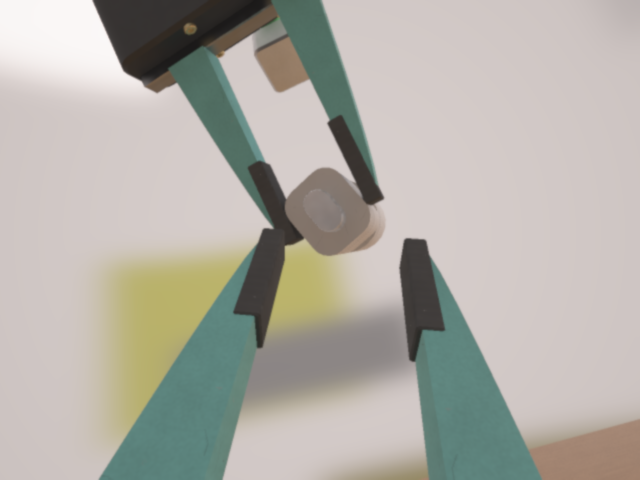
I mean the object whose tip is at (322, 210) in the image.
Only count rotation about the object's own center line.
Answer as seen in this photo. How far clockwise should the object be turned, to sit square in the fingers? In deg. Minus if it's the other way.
15
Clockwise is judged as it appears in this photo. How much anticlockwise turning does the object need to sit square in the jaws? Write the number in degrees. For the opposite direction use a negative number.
-15
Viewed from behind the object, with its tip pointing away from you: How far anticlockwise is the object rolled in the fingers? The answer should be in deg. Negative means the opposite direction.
-15
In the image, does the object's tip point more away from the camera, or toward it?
toward
